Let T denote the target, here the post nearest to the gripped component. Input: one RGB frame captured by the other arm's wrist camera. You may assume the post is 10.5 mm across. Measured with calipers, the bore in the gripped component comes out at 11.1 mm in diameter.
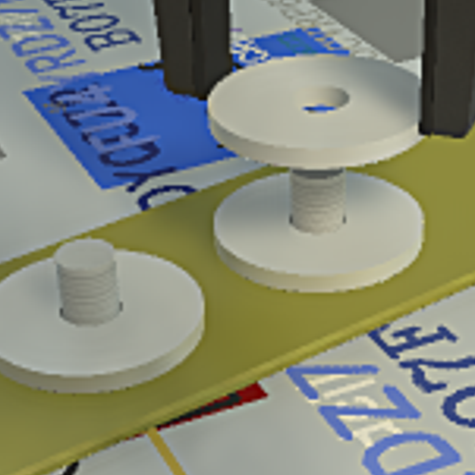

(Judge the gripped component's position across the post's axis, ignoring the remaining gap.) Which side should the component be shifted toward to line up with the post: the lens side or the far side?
the far side
